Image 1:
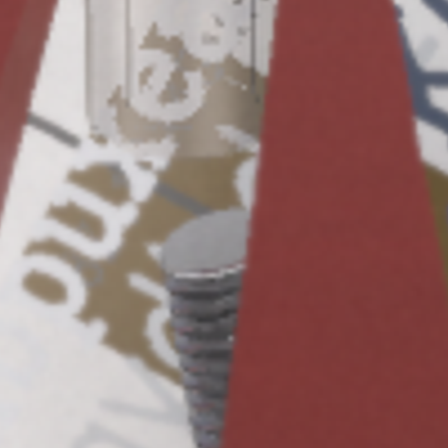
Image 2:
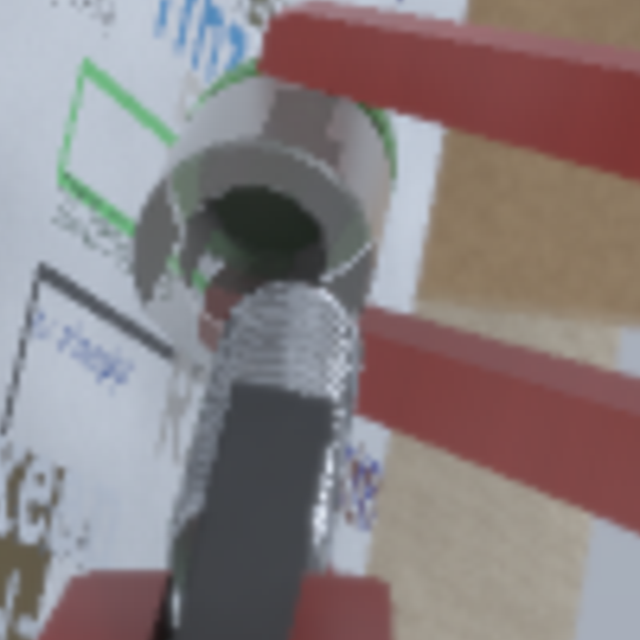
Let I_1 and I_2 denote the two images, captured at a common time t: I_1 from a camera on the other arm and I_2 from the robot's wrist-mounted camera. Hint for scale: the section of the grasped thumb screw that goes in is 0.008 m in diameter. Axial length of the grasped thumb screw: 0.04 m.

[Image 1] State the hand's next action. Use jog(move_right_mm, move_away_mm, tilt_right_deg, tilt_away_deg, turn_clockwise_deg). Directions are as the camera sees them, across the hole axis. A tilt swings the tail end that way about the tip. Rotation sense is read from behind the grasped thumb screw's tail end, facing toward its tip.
jog(-1.5, 3.6, -10, 3, 0)
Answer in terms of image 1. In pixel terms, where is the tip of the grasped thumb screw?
(217, 238)
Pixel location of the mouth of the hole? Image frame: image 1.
(192, 109)
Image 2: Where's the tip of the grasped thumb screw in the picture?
(292, 344)
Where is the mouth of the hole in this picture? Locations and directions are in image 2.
(252, 260)
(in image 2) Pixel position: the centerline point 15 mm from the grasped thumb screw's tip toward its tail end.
(260, 491)
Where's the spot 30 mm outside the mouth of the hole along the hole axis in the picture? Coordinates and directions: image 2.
(183, 450)
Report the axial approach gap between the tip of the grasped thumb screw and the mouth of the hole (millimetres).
6.9
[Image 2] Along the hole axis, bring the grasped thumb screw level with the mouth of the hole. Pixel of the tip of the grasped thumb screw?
(303, 304)
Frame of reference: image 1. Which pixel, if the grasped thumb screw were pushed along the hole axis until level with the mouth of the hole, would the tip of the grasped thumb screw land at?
(216, 135)
